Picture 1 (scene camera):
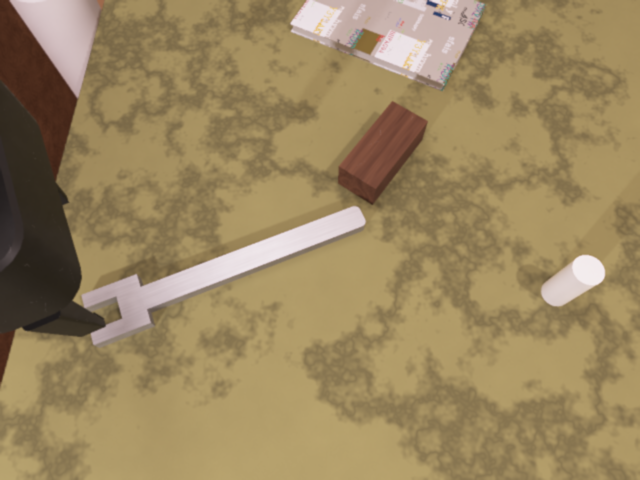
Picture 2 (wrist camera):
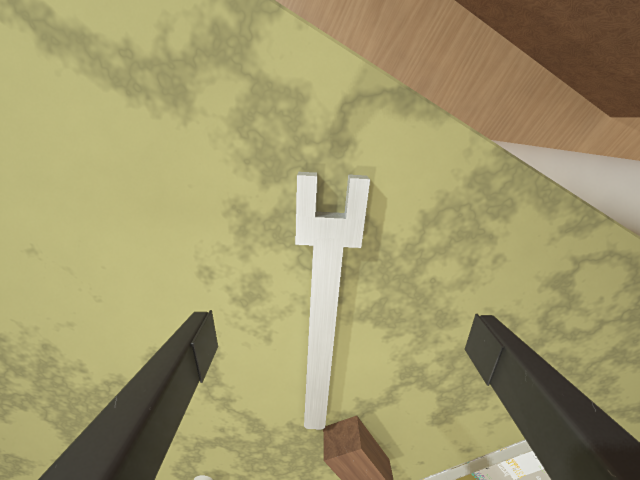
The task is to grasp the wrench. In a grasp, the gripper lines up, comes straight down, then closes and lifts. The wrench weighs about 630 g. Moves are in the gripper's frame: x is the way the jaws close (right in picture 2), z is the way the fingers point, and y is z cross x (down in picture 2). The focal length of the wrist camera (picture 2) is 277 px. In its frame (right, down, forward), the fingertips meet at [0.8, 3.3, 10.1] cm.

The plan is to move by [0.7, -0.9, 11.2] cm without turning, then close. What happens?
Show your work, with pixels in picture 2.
Open fingertips: [276, 210] and [405, 212]
Their height above the table: 0.3 cm
Way in: clear.
The fingers overlap it by 1.0 cm from their tips.
Width at the pads: 4.8 cm
Once gripped, the pads press on it about 5° from head-on.
Weight: about 630 g
Center of mass: [322, 315], 9.0 cm horizontally from the middle of where it's gripped
That's more twist than the pads can resist.
Answer: It swings in the fingers, since they grip too far from its center of mass.

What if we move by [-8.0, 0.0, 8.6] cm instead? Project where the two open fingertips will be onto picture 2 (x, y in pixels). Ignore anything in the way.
[136, 233] and [280, 235]

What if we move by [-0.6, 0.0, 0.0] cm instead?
[198, 328] and [453, 331]

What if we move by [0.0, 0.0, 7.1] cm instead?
[256, 245] and [410, 247]
